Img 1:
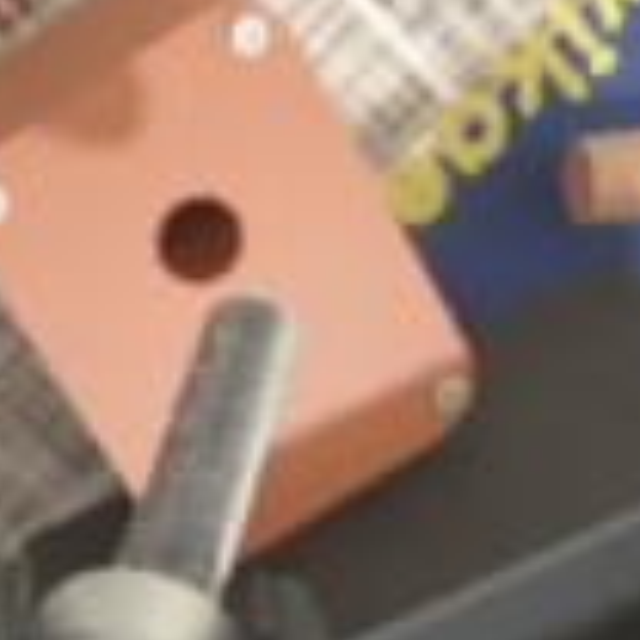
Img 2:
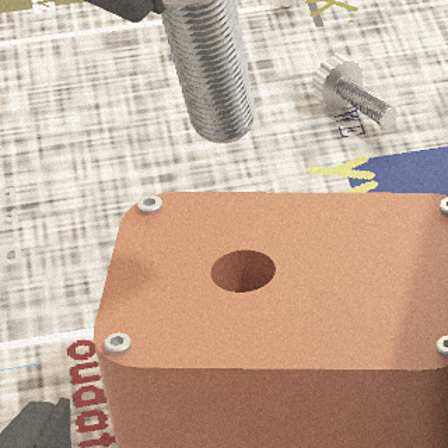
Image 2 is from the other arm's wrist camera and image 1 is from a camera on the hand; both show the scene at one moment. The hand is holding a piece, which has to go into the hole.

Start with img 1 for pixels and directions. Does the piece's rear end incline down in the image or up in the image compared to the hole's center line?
Down
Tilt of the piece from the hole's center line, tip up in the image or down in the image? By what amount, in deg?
Up, 16 degrees
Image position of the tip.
x=251, y=331
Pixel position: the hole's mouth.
x=200, y=240
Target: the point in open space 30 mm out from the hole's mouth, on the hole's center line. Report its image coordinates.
x=246, y=308
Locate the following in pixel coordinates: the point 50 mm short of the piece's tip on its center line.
x=158, y=605
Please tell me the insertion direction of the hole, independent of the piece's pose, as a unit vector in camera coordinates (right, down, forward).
[-0.16, -0.42, 0.89]
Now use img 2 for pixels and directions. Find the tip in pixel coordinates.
x=222, y=114
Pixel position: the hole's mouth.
x=243, y=270
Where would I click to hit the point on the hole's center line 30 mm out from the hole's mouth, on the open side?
x=227, y=145
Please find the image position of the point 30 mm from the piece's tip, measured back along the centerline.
x=203, y=30
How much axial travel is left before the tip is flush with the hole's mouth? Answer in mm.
37 mm
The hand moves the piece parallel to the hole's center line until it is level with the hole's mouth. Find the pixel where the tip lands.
x=242, y=274
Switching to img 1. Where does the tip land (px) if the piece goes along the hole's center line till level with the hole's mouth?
x=193, y=245
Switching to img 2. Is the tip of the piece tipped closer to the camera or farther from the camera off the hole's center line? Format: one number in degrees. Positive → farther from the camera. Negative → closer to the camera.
+29
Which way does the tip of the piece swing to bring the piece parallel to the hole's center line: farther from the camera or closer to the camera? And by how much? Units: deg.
Closer, 29 degrees
